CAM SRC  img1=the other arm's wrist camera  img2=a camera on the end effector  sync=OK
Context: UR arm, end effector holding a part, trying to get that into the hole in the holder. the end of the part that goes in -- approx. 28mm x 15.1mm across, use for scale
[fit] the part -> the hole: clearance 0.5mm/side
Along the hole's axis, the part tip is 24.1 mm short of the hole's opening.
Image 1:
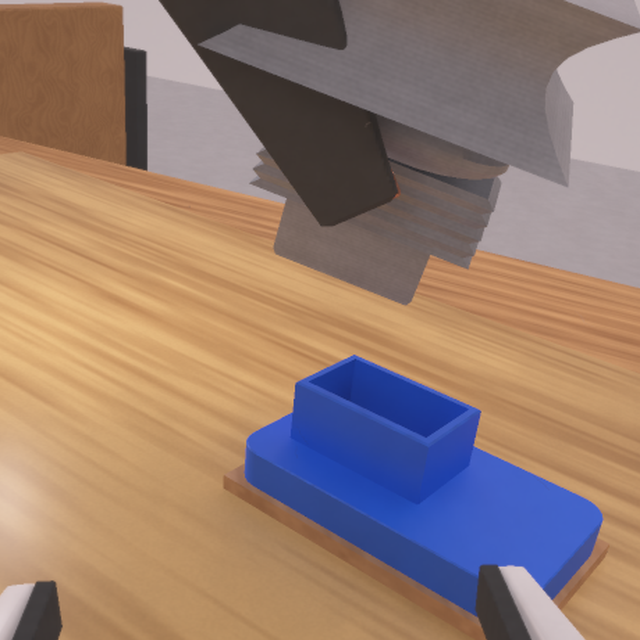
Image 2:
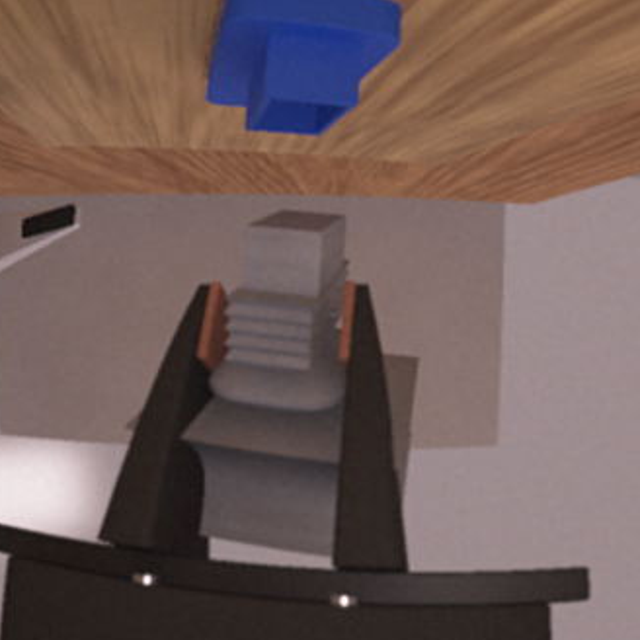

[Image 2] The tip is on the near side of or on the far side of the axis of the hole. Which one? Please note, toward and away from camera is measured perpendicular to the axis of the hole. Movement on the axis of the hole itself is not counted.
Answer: Near side
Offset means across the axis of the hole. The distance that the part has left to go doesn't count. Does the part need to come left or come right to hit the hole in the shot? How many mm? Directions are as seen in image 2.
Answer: Left, 1.8 mm
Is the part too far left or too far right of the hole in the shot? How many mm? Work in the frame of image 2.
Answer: Right, 1.8 mm
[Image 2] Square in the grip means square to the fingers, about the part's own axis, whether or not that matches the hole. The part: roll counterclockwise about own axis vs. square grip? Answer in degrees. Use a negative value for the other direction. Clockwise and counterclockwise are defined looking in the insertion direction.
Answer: 1
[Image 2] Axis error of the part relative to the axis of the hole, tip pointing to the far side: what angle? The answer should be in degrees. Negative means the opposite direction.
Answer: -13
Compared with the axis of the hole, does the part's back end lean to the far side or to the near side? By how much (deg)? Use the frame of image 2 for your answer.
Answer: Far side, 13°
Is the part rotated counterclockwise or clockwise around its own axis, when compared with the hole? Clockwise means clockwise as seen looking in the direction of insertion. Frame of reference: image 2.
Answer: Counterclockwise
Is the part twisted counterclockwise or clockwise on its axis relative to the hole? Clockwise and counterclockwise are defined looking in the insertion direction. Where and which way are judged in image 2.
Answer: Counterclockwise
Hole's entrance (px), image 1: [388, 395]
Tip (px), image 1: [349, 265]
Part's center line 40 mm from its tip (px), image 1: [418, 60]
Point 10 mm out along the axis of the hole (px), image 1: [395, 351]
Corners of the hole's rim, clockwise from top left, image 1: [308, 381], [355, 358], [469, 409], [426, 437]
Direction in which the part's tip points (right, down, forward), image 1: [-0.28, 0.76, 0.58]
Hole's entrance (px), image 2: [295, 118]
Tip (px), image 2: [299, 219]
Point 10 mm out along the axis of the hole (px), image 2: [293, 161]
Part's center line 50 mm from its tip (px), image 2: [292, 439]
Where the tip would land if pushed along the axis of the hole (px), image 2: [305, 104]
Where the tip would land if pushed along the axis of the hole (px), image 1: [336, 373]
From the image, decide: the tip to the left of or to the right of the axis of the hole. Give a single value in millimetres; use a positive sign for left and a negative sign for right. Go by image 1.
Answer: 11.3
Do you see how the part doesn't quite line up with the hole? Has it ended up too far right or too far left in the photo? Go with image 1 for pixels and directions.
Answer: It's ended up too far left.
